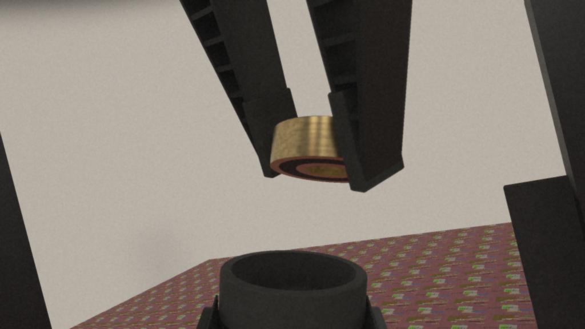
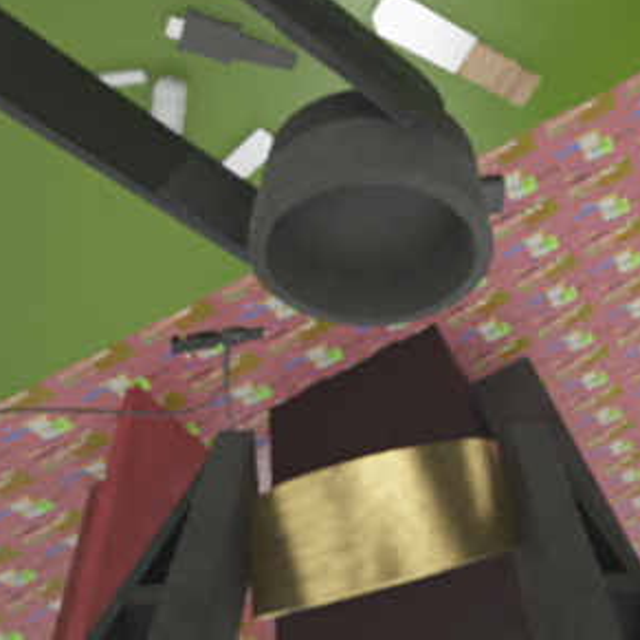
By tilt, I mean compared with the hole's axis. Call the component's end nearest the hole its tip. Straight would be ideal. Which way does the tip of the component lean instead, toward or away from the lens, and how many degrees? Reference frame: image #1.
Toward the lens, 16°
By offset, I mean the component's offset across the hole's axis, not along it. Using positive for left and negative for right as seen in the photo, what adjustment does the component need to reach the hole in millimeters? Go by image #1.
+10.1 mm
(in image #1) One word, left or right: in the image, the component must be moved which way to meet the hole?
left
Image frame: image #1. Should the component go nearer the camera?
Yes
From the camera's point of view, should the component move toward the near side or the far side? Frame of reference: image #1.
Toward the near side.
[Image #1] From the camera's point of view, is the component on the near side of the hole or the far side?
The far side.
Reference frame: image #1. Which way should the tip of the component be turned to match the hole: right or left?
Right
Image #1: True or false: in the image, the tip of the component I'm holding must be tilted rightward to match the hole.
True
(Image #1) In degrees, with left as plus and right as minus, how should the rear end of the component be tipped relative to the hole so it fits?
+2°
